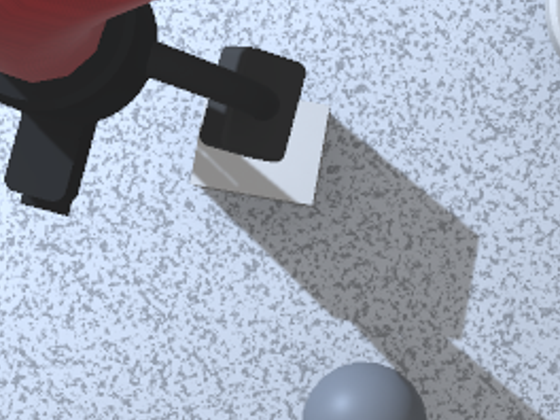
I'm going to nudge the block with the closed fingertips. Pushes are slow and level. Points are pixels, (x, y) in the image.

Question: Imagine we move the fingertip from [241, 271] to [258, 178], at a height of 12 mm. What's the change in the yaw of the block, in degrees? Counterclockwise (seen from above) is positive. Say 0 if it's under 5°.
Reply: 0
